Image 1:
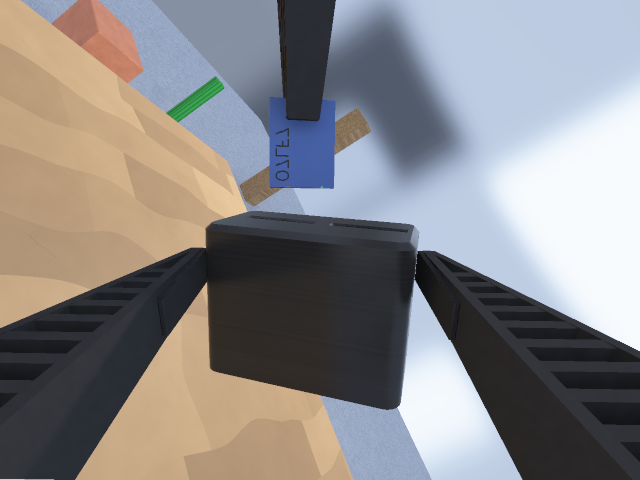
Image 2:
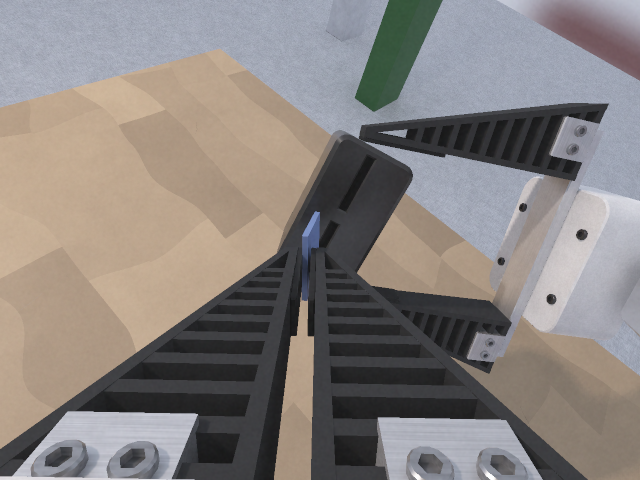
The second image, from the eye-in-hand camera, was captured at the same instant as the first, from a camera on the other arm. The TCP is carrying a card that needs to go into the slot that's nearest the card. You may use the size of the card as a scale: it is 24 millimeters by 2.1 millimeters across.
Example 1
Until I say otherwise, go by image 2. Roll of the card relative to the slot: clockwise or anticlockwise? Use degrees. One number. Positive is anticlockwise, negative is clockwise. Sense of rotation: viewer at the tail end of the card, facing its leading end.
25.9
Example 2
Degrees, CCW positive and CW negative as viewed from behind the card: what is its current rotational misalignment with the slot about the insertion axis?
25.9°
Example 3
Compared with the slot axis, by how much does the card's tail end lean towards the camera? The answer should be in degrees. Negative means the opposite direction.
-0.3
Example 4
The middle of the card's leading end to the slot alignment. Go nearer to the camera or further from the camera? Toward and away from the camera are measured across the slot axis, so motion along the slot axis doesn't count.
further
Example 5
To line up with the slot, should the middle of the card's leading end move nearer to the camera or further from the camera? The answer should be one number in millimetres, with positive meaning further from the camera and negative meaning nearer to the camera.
8
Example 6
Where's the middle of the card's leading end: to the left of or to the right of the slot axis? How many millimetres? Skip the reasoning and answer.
left, 2 mm
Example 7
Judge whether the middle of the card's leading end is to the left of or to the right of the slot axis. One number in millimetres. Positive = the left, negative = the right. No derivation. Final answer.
2
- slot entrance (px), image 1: [281, 219]
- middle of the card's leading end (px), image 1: [302, 188]
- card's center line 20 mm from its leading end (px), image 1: [302, 133]
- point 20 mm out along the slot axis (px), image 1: [281, 164]
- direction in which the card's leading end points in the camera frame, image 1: [-0.01, 0.99, 0.11]
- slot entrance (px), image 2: [321, 247]
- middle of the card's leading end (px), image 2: [316, 239]
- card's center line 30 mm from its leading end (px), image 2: [305, 267]
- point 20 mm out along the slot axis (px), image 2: [322, 264]
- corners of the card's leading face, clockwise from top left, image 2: [314, 211], [320, 211], [318, 265], [313, 265]
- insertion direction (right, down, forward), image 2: [0.00, -0.32, 0.95]
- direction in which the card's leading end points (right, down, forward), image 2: [0.12, -0.32, 0.94]
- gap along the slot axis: 11 mm
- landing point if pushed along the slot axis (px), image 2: [316, 231]
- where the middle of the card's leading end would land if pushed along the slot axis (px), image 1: [301, 218]
